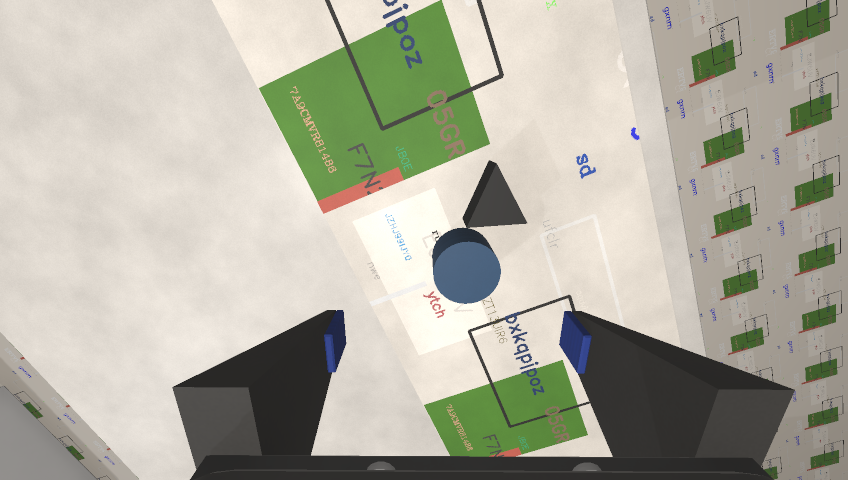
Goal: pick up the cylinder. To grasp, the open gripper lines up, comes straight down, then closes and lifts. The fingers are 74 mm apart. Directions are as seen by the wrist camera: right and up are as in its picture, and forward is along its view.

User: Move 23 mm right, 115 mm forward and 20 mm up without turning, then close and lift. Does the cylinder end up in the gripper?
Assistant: Yes

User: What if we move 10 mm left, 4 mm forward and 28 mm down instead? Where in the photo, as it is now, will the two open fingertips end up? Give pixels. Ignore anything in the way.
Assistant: (320, 401) and (529, 402)

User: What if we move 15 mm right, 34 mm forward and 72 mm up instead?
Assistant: (398, 145) and (563, 145)

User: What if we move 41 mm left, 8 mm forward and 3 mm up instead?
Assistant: (240, 313) and (441, 314)

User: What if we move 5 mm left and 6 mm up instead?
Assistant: (331, 310) and (546, 311)

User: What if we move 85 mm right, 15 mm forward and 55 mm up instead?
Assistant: (572, 174) and (762, 175)

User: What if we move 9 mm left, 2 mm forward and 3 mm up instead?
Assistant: (319, 316) and (532, 317)

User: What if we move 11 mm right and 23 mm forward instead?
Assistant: (384, 311) and (563, 311)

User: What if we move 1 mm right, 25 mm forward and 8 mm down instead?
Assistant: (363, 330) and (539, 330)
